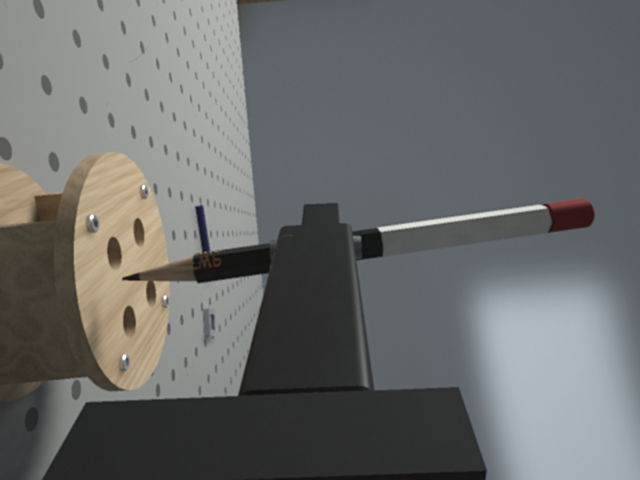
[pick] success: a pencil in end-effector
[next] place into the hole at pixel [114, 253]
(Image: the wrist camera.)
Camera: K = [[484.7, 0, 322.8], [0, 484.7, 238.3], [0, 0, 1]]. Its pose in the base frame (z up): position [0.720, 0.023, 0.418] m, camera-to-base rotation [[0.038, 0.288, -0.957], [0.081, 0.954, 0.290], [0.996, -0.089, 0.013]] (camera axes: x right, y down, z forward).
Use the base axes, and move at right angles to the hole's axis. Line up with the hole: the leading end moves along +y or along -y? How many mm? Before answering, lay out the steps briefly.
Move down in the image ≈ -8.1 mm, along [0.31, 0.95, 0.00]
Move farther from the camera ≈ 13.6 mm, along [-0.95, 0.31, 0.00]
y: -8.1 × 0.95 + 13.6 × 0.31 = -3.5 mm
Answer: 3.5 mm -y
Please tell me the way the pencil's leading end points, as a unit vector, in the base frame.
[0.06, 0.04, -1.00]
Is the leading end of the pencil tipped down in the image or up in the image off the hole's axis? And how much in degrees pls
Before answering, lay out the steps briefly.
Leading end at [122, 279]
50 mm back along its center line: [289, 255]
If it were straight, that would be at [290, 263]
The difference has a component of 8.7 px up in the image
At about 3.33 px/mm, that's 8.7 / 3.33 = 2.6 mm
Its back end leans asin(2.6 / 50) = 3° that way, so its leading end points down in the image
Answer: 3 degrees down
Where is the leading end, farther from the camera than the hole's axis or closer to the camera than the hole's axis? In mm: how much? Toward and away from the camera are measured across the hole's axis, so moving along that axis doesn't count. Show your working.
Leading end at [122, 279], hole at [114, 253]
Gap along the axis ≈ 7.3 mm
Pushed straight in, it lands at [97, 281]
Its miss has a component of 19.2 px closer to the camera
Scale that way ≈ 1.41 px/mm
Offset = 19.2 / 1.41 = 13.6 mm
Answer: 13.6 mm closer
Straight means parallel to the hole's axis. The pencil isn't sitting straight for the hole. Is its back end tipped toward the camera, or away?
Away
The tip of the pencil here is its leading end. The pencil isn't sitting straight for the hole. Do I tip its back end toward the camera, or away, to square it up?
Toward
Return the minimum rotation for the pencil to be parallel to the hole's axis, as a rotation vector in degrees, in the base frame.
[-2, 3, 0]
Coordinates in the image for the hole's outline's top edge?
[113, 236]
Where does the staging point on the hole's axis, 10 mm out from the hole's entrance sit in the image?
[145, 250]
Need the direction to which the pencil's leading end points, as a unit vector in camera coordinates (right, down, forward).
[-0.99, 0.14, -0.06]
